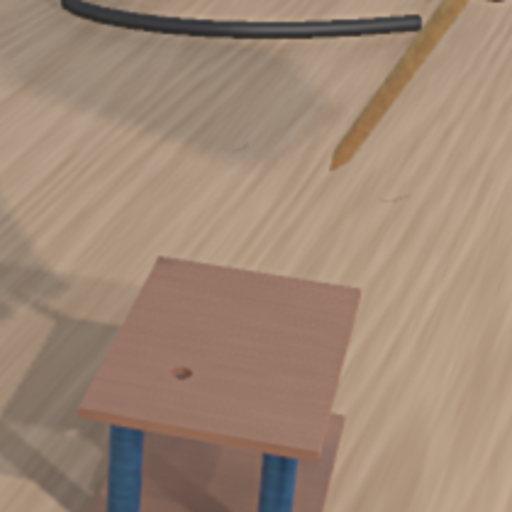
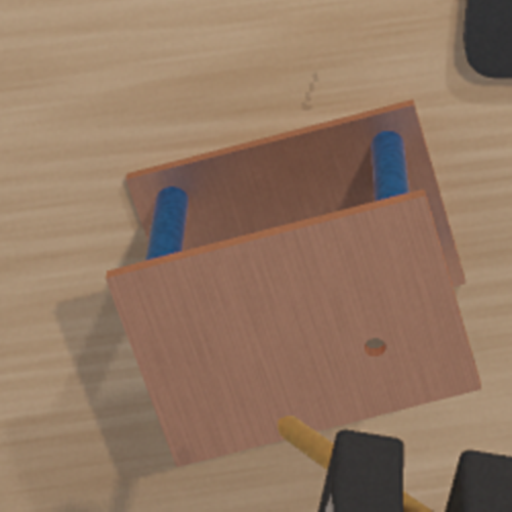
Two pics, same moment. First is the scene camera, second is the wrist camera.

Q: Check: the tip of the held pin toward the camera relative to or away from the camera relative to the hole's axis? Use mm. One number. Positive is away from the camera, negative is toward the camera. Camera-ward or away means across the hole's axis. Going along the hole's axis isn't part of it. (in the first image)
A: 5.8

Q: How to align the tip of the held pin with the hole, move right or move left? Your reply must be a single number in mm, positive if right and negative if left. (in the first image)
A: -17.8

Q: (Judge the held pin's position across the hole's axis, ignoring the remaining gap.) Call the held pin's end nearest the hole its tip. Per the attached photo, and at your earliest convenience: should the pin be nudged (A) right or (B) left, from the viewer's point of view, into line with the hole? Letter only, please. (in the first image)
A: B

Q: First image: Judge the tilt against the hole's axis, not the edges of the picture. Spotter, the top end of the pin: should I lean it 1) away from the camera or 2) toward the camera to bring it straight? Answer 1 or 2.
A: 1

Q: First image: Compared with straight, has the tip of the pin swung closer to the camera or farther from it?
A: farther

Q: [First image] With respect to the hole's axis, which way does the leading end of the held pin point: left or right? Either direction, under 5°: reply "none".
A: Left
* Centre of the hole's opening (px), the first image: [181, 372]
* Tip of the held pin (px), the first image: [330, 170]
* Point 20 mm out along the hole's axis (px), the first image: [189, 247]
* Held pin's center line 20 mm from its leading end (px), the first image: [395, 83]
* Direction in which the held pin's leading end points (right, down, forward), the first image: [-0.31, 0.49, 0.81]
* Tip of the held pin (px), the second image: [279, 420]
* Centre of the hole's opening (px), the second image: [375, 347]
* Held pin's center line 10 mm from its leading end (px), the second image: [304, 438]
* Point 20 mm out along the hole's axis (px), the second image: [381, 451]
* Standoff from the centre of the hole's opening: 30.3 mm
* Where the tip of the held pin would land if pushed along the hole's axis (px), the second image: [284, 263]
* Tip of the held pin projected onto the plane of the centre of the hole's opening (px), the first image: [309, 362]

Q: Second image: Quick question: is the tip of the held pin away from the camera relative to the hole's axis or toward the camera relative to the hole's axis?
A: Toward

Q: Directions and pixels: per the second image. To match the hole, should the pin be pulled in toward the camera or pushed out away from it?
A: Pushed out

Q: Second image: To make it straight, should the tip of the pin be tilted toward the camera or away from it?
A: The tip should be tilted 29° toward the camera.

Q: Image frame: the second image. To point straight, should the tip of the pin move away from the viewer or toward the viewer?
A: toward
